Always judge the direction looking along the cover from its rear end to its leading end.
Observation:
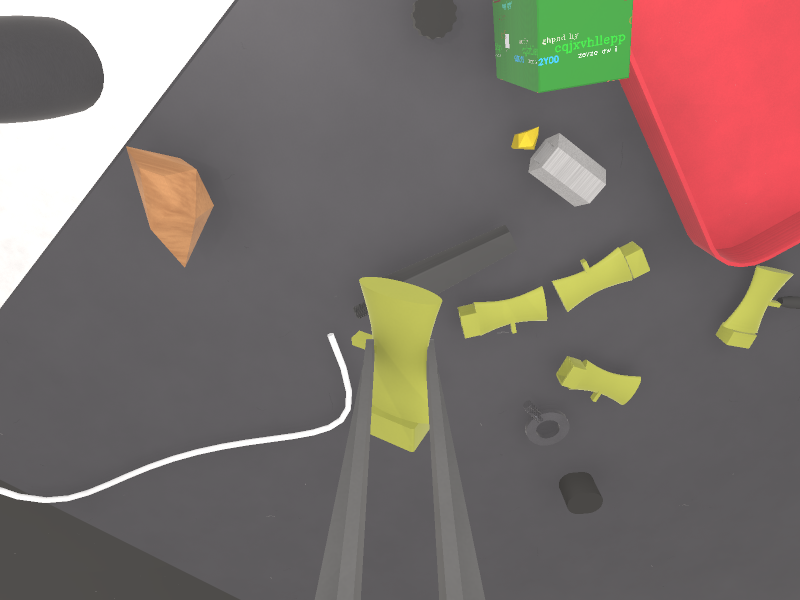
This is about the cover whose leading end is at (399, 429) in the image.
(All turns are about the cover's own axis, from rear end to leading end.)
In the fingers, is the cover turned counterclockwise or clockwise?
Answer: Clockwise
